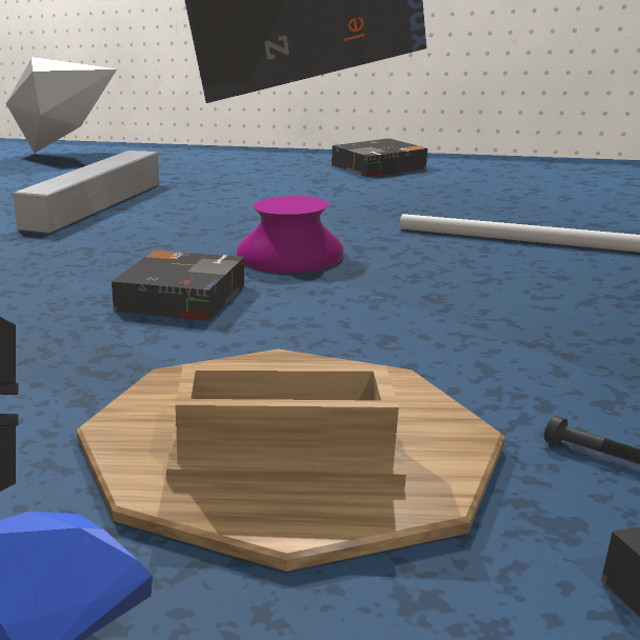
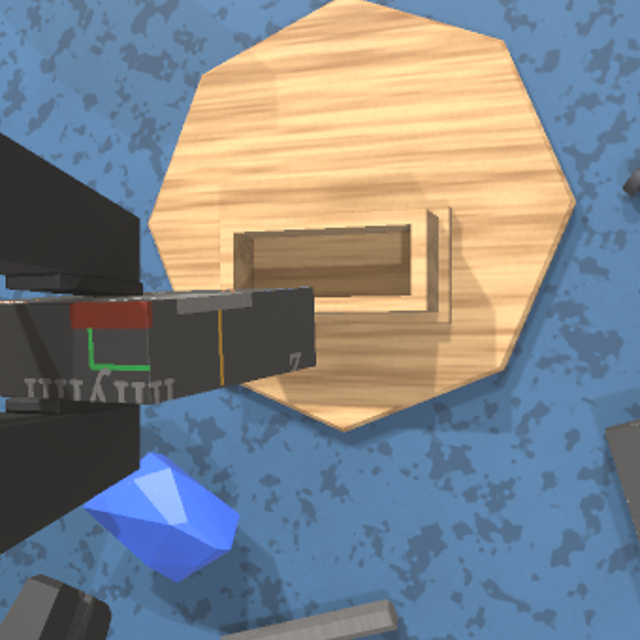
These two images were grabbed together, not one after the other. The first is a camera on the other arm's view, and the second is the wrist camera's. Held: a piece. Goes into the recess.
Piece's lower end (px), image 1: (311, 70)
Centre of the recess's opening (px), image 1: (283, 384)
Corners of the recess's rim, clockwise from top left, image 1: (195, 370), (373, 371), (381, 400), (190, 398)
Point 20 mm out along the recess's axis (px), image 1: (285, 284)
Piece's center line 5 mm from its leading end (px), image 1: (305, 35)
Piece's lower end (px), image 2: (208, 326)
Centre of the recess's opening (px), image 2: (318, 263)
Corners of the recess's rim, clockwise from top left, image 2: (233, 232), (411, 224), (411, 295), (233, 299)
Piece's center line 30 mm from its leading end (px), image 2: (44, 348)
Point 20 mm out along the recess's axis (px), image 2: (284, 253)
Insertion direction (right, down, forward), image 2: [0.37, 0.00, 0.93]
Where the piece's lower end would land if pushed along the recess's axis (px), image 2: (331, 331)
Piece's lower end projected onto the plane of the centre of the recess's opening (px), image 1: (299, 415)
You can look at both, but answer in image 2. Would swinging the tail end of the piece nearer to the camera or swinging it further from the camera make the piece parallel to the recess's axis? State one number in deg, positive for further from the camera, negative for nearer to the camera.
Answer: -9.7
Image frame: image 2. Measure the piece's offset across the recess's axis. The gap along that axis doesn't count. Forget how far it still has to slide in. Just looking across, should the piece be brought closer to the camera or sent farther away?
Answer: farther away
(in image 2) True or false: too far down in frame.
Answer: True
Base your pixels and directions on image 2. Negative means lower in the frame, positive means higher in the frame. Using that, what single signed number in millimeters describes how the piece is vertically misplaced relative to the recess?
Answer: -12 mm
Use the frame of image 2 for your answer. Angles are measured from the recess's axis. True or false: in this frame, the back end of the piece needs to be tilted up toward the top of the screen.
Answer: True
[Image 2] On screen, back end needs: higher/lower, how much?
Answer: Higher, 6.8°
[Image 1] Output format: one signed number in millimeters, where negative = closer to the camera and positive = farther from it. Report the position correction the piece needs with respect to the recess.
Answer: 13
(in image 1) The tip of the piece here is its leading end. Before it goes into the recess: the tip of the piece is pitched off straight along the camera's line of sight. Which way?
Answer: Away from the lens
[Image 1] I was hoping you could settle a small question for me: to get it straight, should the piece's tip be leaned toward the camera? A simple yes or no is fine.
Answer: Yes
